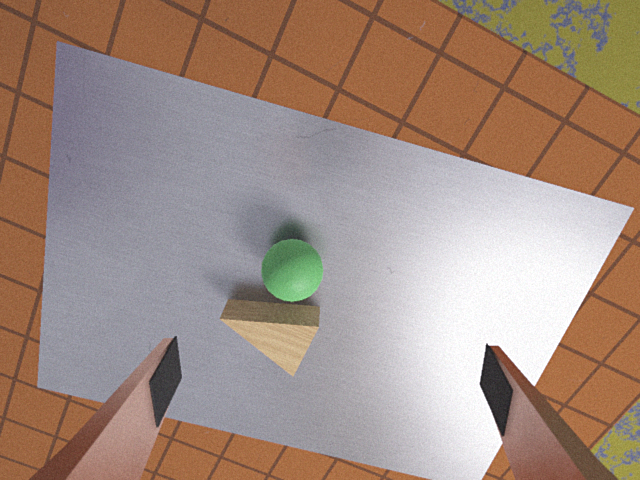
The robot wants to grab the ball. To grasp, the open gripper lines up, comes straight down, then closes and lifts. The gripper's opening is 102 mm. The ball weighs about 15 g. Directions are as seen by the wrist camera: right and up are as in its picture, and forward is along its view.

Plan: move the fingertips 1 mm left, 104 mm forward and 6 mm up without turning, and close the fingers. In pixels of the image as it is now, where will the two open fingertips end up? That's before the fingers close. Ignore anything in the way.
[233, 298] and [413, 302]

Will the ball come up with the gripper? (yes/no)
no

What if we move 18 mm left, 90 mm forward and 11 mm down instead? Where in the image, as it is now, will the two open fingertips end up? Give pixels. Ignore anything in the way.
[197, 335] and [387, 339]

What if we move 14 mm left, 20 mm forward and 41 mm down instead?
[158, 450] and [425, 457]
